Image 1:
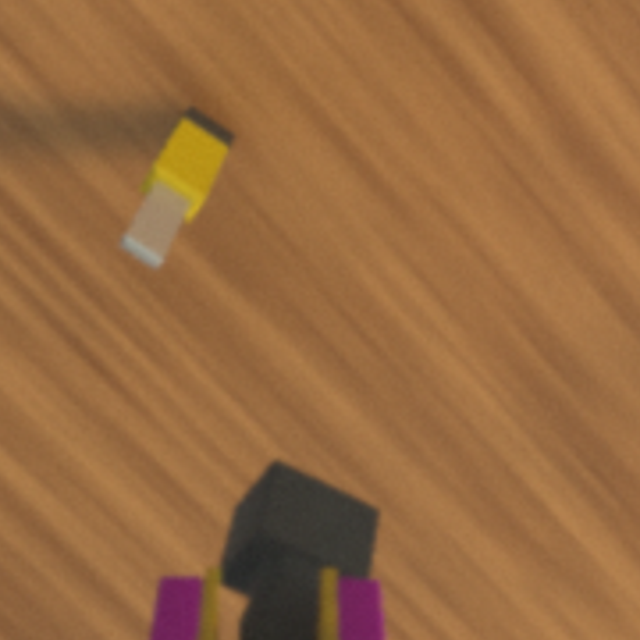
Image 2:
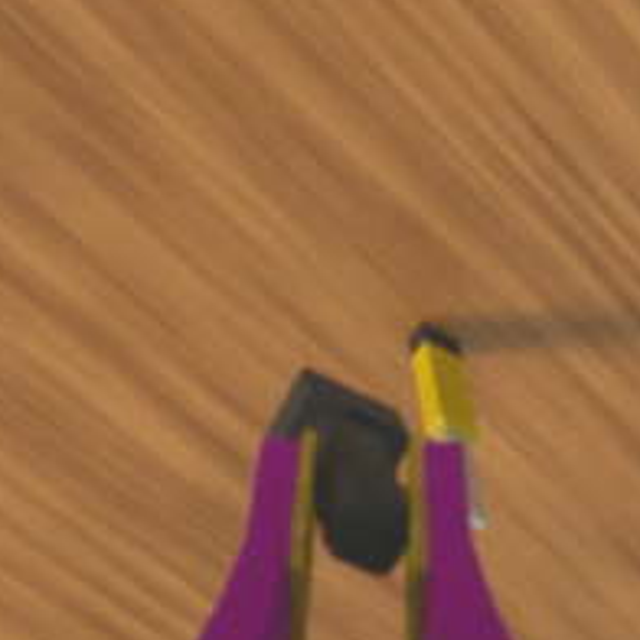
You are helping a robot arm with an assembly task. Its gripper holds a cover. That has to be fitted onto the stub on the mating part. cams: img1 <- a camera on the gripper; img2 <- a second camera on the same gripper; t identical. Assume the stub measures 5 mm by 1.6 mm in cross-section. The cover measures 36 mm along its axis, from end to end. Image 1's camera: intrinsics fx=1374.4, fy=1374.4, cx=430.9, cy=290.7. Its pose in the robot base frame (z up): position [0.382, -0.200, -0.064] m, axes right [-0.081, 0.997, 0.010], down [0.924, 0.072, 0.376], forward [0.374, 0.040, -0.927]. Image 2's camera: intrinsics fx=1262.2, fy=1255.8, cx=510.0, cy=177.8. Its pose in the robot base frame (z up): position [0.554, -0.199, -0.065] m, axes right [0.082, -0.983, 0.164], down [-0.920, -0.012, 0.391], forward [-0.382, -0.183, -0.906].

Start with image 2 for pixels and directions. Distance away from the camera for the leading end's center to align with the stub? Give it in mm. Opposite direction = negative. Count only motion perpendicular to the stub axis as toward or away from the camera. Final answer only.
28.1
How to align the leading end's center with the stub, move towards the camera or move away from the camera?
Away
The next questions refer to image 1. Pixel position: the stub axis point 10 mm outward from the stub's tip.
(122, 286)
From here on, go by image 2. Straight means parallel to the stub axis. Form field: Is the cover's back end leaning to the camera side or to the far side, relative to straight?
The back end leans 16° to the camera side.
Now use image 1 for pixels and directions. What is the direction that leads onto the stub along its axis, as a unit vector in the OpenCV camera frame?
[-0.01, -0.38, 0.93]
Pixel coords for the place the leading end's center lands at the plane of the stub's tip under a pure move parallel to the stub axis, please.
(314, 458)
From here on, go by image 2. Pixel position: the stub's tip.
(471, 521)
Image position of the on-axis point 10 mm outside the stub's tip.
(482, 568)
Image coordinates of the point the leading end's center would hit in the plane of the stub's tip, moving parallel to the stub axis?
(329, 375)
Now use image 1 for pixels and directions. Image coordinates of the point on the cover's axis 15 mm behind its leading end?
(285, 613)
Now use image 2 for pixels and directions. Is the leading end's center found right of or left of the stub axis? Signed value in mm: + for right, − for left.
-16.4
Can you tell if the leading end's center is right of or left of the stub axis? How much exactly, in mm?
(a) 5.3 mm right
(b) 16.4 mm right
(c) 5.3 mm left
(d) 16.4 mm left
d
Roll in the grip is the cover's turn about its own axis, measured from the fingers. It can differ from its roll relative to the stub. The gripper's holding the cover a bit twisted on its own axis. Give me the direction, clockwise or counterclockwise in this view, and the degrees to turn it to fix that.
Counterclockwise, 27°
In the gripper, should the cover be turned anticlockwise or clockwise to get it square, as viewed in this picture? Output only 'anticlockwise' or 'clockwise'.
anticlockwise
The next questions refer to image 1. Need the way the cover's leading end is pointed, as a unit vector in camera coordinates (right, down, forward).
[0.08, -0.61, 0.78]
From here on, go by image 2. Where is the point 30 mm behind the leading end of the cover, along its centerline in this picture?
(364, 513)
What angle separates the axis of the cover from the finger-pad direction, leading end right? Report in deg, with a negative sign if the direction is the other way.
-8
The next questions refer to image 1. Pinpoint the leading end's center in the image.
(307, 508)
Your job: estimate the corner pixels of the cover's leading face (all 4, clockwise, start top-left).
(275, 455), (383, 508), (337, 557), (232, 508)
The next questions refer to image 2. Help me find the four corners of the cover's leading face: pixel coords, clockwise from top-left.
(302, 364), (400, 410), (361, 483), (262, 438)
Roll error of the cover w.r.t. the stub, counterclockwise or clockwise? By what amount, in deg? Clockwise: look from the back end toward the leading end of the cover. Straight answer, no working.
Counterclockwise, 3 deg
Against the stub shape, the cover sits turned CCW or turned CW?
CCW
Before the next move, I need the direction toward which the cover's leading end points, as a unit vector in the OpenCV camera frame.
[-0.24, -0.12, 0.96]
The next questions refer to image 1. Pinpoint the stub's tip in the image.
(140, 253)
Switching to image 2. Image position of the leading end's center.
(332, 424)
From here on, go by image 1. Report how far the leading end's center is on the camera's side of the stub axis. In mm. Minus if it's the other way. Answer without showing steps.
-19.4
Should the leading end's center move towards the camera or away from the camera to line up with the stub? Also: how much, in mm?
Towards, 19.4 mm
